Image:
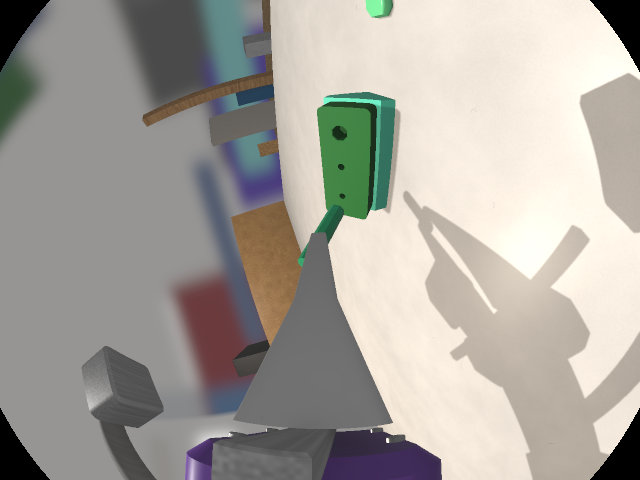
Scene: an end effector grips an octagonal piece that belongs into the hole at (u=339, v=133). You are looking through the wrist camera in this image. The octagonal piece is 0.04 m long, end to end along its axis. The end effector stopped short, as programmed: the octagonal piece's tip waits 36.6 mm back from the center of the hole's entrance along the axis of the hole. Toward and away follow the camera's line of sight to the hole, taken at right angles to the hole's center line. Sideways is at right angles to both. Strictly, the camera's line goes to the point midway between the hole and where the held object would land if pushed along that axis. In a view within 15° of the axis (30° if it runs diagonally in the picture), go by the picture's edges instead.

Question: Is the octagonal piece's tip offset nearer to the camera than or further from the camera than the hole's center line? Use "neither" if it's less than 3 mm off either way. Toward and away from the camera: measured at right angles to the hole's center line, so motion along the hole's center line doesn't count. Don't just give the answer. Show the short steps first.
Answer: Tip at (336, 210), hole at (339, 133)
Gap along the axis ≈ 36.6 mm
Pushed straight in, it lands at (356, 179)
Its miss has a component of 26.0 px further from the camera
Scale that way ≈ 1.28 px/mm
Offset = 26.0 / 1.28 = 20.3 mm
Answer: Further
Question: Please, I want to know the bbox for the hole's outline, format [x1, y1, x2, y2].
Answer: [332, 126, 346, 140]
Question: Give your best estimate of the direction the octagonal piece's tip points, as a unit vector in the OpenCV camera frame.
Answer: [0.39, -0.69, 0.61]
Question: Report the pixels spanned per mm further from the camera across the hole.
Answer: 1.4
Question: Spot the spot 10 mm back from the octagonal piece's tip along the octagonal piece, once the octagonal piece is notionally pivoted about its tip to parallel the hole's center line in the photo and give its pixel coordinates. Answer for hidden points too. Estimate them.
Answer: (330, 221)
